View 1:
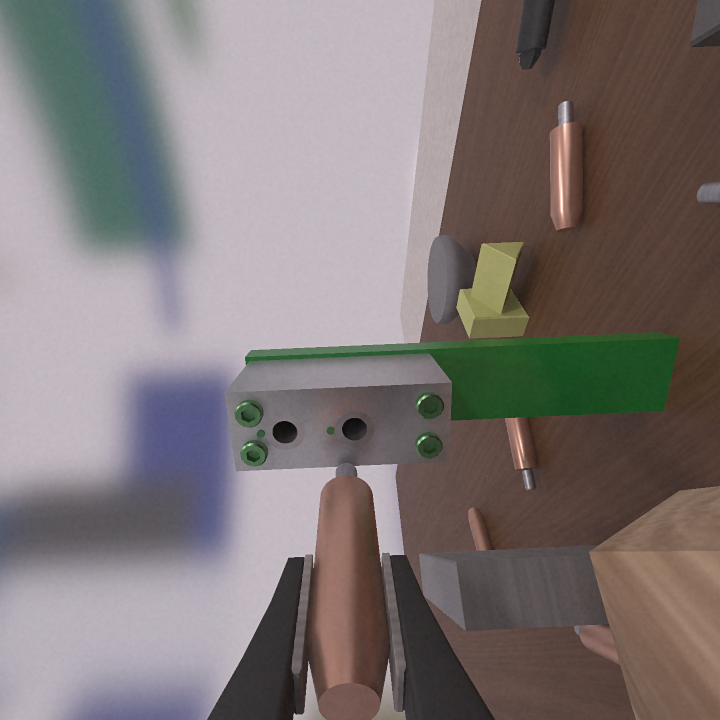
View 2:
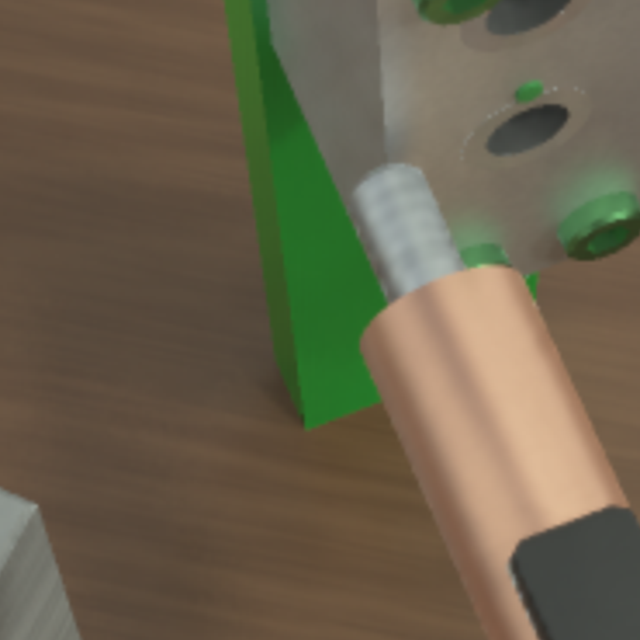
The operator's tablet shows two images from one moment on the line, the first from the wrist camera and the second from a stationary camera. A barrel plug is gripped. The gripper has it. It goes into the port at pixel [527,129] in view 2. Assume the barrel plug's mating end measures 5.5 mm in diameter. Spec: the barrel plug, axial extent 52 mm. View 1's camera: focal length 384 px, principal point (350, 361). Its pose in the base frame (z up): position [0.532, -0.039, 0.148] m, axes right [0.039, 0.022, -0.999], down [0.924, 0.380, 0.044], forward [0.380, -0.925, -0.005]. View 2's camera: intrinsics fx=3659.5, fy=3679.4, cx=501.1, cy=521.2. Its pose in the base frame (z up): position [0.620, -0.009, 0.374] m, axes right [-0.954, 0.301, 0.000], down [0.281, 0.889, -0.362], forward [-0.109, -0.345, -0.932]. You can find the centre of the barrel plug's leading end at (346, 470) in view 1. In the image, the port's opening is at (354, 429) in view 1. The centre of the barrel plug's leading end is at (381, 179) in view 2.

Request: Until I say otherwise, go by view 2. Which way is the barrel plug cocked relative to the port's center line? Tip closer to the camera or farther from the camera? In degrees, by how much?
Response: 0°
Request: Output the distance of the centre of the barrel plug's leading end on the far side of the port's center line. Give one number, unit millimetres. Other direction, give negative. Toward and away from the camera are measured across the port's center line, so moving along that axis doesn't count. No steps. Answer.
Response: -4.5
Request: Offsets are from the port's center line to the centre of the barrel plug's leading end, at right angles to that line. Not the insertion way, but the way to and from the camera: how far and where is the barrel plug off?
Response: 4.5 mm too close to the camera
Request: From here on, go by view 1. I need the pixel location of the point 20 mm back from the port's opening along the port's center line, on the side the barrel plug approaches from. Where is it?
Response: (357, 475)
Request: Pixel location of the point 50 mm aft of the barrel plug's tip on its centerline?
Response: (349, 688)
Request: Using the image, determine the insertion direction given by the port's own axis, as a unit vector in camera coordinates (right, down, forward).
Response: [-0.02, -0.29, 0.96]
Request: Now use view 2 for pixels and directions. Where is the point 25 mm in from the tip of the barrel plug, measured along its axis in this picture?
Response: (523, 494)
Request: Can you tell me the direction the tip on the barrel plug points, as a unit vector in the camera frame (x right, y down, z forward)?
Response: [-0.39, -0.86, 0.33]
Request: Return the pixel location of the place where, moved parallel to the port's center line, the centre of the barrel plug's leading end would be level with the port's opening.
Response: (376, 169)
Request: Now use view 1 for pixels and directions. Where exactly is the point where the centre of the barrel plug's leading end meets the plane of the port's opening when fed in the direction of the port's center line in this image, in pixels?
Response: (346, 469)
